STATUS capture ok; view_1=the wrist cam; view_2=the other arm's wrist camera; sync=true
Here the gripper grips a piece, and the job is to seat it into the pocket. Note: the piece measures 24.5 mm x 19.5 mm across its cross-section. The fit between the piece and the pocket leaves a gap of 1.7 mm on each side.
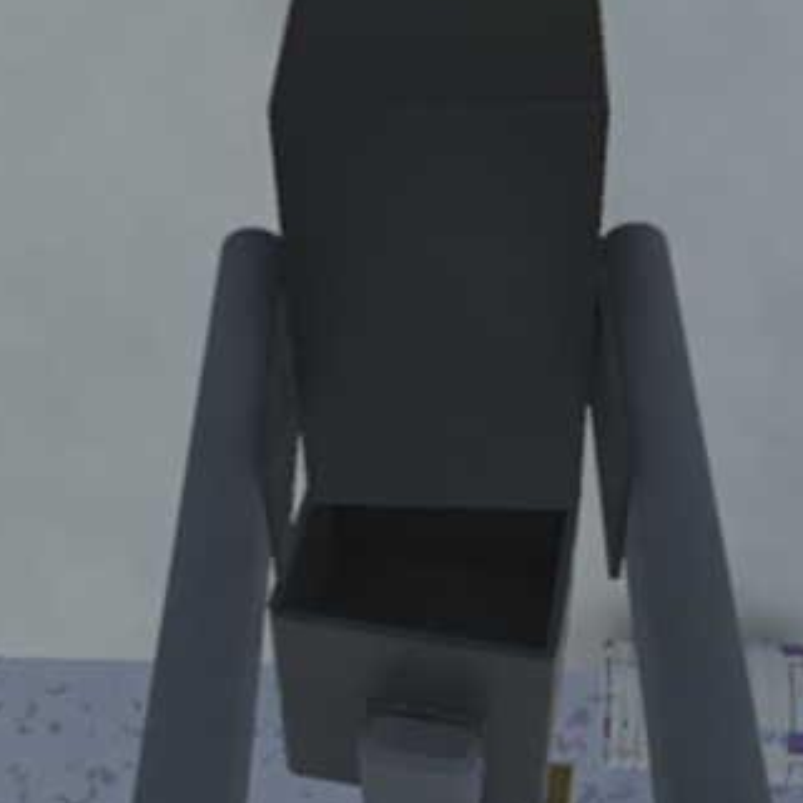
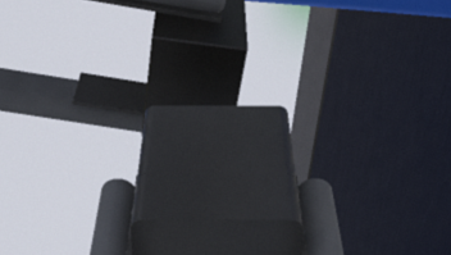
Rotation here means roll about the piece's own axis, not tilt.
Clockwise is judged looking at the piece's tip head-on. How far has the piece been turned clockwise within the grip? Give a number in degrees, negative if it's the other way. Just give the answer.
-2
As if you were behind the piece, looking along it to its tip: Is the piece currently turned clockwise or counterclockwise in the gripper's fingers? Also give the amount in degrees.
2° clockwise
